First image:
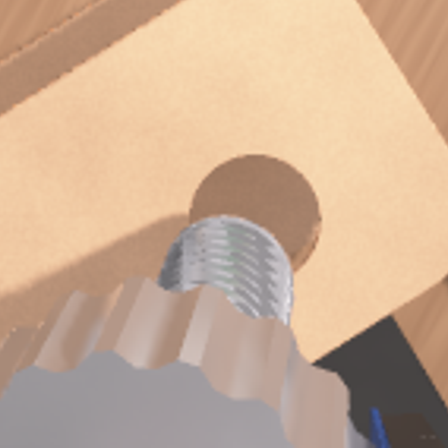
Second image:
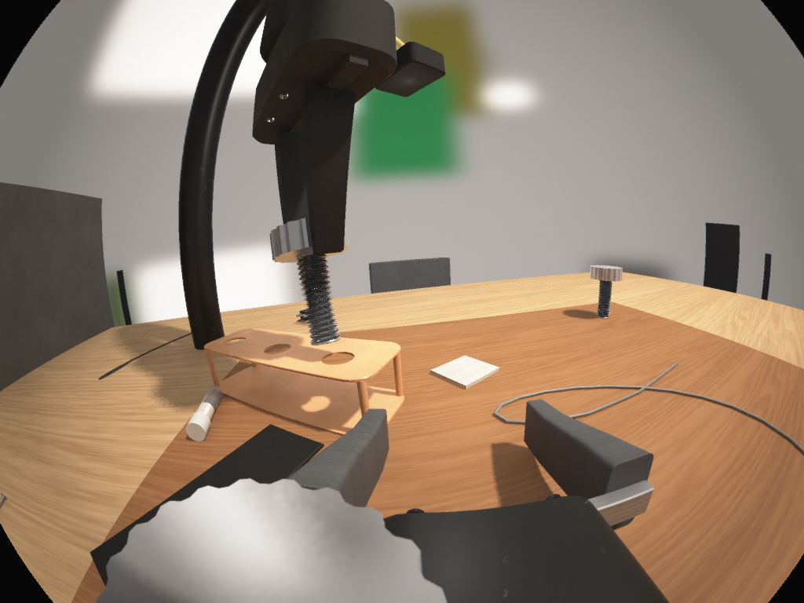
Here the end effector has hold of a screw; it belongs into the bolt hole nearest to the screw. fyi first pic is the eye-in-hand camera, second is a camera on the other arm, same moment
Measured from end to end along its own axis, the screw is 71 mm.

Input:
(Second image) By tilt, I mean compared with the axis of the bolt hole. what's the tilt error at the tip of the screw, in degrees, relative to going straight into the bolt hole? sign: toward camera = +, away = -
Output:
+10.8°
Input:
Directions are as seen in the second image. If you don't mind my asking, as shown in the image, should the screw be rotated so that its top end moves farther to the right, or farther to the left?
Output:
Its top end should move 3.6° farther to the right.
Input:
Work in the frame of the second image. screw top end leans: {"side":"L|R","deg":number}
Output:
{"side":"L","deg":3.6}
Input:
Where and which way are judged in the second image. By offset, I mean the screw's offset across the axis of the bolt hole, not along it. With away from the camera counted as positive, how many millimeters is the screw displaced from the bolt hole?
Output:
3 mm
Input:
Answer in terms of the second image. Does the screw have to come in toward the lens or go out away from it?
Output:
in
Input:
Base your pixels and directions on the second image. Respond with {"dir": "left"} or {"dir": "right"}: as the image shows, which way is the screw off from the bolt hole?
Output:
{"dir": "left"}
